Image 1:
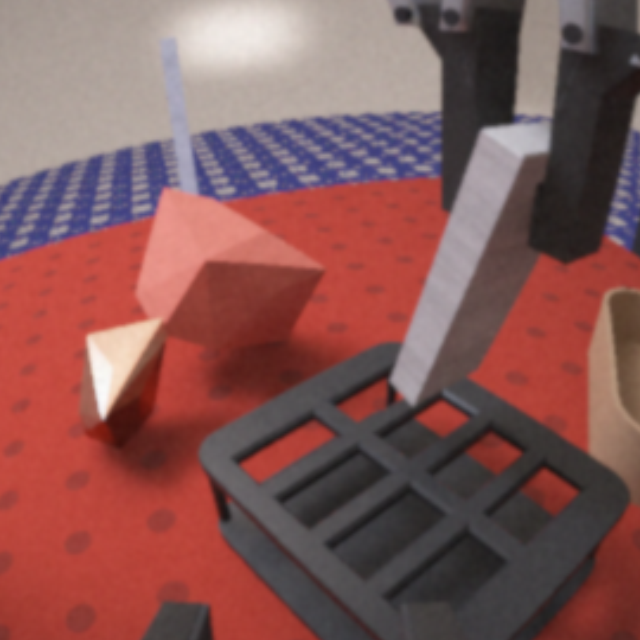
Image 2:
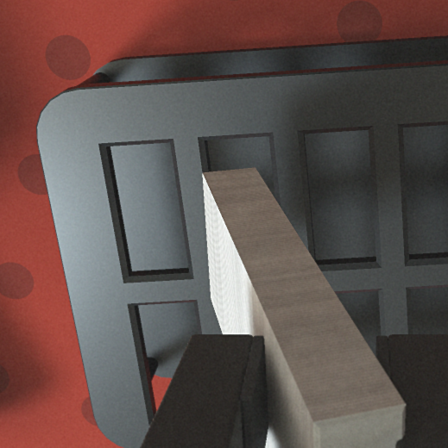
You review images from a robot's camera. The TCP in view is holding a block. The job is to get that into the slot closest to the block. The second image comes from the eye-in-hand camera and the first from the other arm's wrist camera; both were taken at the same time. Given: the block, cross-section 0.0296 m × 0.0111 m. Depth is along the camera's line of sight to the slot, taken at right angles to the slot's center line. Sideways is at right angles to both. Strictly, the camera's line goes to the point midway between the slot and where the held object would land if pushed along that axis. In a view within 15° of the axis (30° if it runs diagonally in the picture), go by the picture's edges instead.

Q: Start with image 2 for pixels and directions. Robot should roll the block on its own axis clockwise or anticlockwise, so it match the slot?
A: anticlockwise
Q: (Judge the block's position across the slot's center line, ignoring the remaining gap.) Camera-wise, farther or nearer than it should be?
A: Nearer
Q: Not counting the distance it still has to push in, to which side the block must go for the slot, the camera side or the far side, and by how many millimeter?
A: To the far side, 1 mm.
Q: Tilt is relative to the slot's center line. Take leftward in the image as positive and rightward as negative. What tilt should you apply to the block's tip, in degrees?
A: -17.5°
